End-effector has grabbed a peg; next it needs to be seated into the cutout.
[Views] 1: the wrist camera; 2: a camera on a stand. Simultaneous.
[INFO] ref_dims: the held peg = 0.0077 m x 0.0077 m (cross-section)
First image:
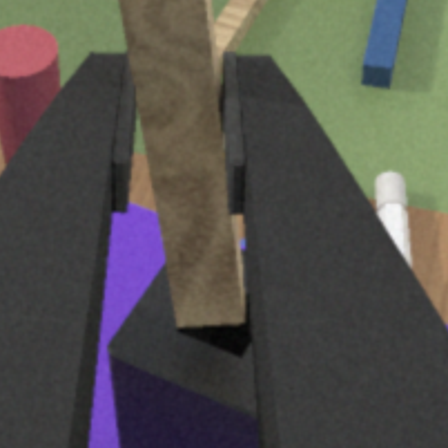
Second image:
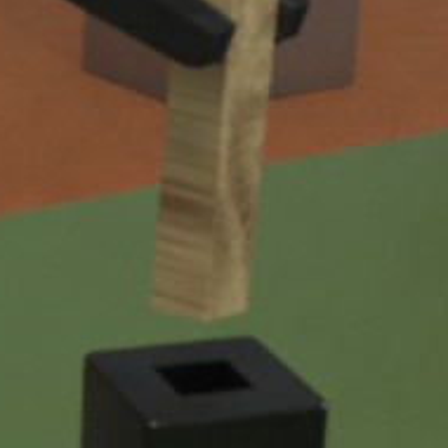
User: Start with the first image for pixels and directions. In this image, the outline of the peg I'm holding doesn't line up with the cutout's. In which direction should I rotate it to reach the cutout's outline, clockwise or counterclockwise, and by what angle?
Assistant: Clockwise, 28°.
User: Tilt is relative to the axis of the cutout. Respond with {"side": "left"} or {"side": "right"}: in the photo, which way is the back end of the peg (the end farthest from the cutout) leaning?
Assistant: {"side": "left"}
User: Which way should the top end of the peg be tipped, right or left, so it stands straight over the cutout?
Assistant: It should be tipped right.
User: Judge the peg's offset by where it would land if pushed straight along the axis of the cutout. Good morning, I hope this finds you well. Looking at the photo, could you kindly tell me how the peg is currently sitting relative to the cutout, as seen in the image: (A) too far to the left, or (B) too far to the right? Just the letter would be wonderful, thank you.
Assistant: A
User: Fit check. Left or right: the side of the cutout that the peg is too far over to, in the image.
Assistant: Left
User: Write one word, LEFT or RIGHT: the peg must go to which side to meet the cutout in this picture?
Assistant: RIGHT
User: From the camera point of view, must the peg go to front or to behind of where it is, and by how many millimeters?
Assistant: To behind, 2.6 mm
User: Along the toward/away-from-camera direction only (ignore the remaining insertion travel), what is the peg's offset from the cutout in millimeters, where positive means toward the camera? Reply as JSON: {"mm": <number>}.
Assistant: {"mm": 2.6}
